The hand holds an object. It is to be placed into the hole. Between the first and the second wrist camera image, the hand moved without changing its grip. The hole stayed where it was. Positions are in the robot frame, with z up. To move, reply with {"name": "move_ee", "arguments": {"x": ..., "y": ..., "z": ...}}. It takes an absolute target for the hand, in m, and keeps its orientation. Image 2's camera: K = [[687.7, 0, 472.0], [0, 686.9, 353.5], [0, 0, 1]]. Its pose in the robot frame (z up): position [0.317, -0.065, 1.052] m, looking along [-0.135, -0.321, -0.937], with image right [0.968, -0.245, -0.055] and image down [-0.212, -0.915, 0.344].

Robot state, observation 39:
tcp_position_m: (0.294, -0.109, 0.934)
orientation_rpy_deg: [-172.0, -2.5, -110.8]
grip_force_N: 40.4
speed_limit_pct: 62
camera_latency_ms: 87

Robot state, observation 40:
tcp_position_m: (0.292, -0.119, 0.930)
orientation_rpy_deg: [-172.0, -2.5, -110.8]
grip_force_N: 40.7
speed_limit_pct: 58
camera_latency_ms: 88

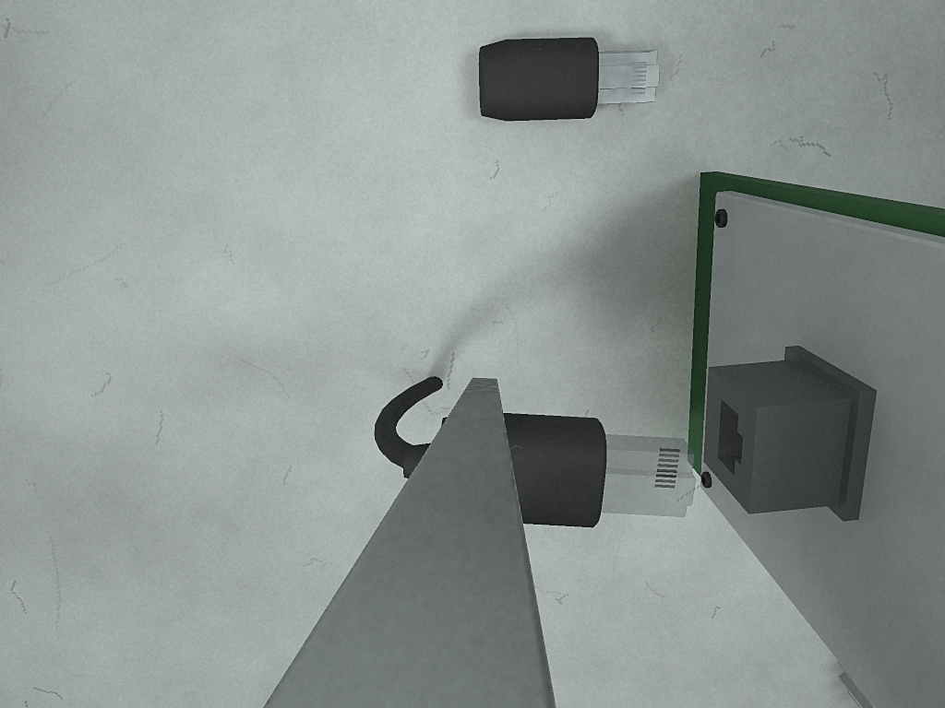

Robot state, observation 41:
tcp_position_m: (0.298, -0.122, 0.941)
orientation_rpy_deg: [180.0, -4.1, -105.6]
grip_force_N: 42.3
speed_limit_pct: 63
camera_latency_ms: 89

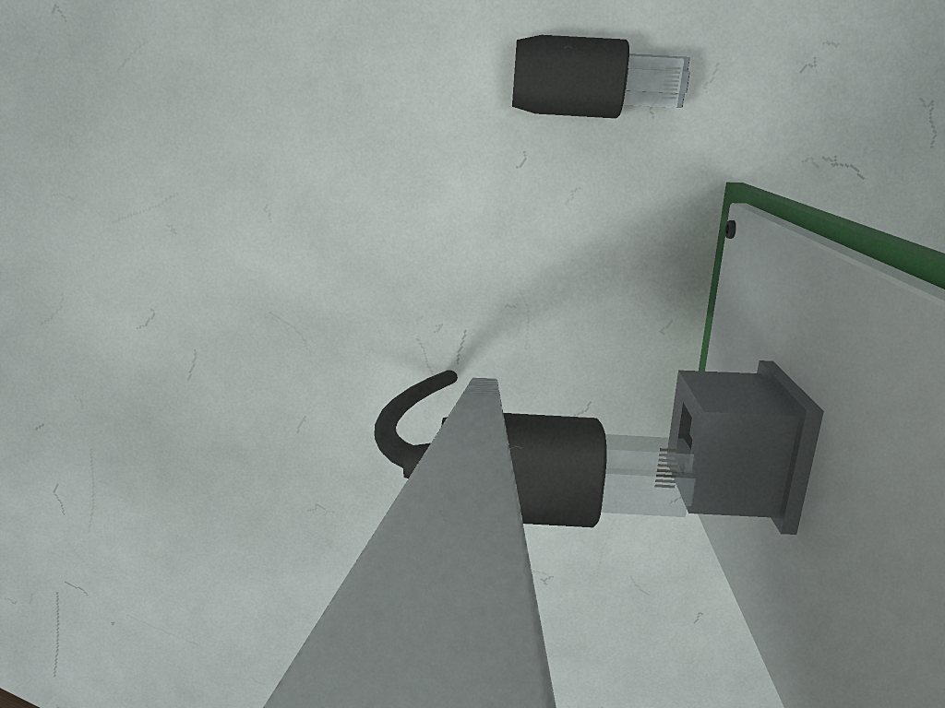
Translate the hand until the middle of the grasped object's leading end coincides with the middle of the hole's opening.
{"name": "move_ee", "arguments": {"x": 0.301, "y": -0.122, "z": 0.928}}
